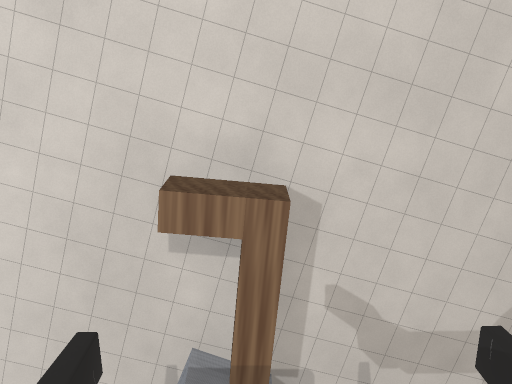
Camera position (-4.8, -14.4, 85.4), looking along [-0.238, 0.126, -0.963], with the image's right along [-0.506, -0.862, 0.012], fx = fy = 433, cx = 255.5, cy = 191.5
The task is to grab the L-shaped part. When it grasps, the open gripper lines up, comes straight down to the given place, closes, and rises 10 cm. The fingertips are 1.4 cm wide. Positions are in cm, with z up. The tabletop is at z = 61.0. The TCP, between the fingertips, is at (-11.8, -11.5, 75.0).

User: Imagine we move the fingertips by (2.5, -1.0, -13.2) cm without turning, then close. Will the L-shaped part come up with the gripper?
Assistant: No

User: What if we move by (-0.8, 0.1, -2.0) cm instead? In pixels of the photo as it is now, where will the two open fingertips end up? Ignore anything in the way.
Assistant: (131, 334) and (452, 329)
